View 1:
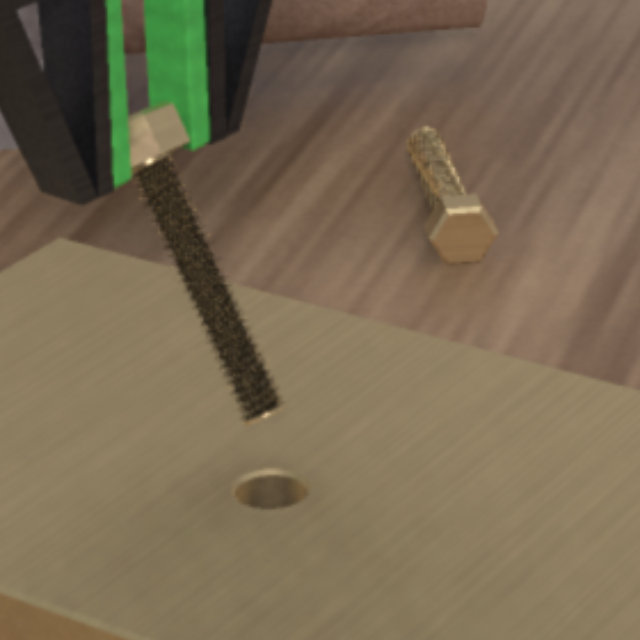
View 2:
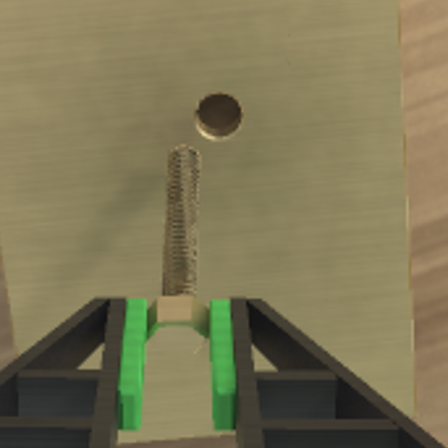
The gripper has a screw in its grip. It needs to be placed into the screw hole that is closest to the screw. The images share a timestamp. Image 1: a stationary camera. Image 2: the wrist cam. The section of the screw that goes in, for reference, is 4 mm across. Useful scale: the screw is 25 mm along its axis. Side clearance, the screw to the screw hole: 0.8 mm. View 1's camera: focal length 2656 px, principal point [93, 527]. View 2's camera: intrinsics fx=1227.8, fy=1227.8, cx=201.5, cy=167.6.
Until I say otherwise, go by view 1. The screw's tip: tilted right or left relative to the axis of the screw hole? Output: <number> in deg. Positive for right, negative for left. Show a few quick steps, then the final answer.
Tip at [266, 415]
20 mm back along its center line: [158, 182]
If it were straight, that would be at [257, 178]
The difference has a component of 100.9 px left
At about 13.14 px/mm, that's 100.9 / 13.14 = 7.7 mm
Its rear end leans asin(7.7 / 20) = 23° that way, so its tip points right
Final answer: 23
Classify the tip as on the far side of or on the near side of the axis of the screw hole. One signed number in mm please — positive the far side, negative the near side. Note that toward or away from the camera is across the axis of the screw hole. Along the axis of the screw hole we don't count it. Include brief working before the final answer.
View 1: tip at [266, 415], screw hole at [270, 488]
View 2: tip at [183, 155], screw hole at [219, 116]
Let g be the gap along the axis, d the offset away from view 1's camera, and s the offset to the right in view 1
s ≈ -0.1 mm
In view 1 it looks 5.7 mm out along the axis: 0.87 g + 0.5 d = 5.7
In view 2 it looks -4.6 mm across the axis (right is positive): -0.82 d - 0.58 s = -4.6
Solving: g = 3.3 mm, d = 5.7 mm
Final answer: 5.7
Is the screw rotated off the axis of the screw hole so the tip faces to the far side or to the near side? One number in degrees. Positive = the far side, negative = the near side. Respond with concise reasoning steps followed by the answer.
If it were straight, the screw would be seen about 62° from end-on
It's seen about 86° from end-on
Its rear end leans 86 - 62 = 24° to the far side, so its tip points to the near side
Final answer: -24
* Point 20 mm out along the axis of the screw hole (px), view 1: [262, 251]
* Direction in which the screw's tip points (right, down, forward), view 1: [0.42, 0.90, 0.08]
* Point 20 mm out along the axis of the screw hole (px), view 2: [224, 169]
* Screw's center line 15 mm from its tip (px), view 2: [180, 259]
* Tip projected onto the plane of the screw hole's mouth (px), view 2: [183, 147]
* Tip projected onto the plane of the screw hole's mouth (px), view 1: [267, 452]
